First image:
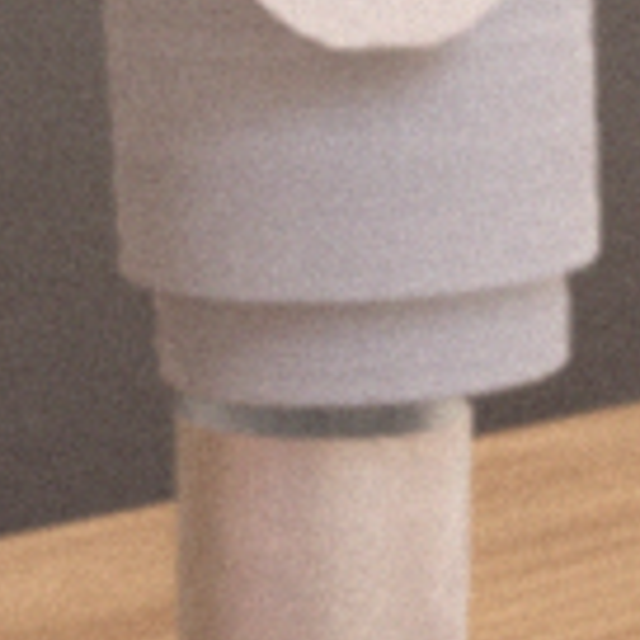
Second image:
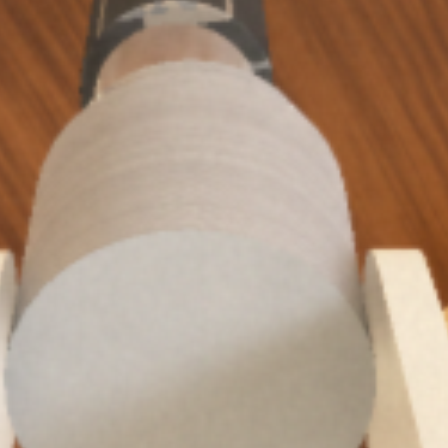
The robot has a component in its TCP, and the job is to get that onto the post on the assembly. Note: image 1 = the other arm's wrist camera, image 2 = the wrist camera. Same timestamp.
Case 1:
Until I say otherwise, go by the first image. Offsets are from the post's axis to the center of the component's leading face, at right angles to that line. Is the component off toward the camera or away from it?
toward
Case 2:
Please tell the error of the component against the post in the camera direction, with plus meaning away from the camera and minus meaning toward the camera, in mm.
-1.8 mm
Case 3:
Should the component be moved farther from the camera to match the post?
Yes
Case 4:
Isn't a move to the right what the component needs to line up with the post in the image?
No
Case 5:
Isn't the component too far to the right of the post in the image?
Yes
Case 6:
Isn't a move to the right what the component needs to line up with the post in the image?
No
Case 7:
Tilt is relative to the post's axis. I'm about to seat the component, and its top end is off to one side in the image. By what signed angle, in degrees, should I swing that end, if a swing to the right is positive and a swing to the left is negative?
3°
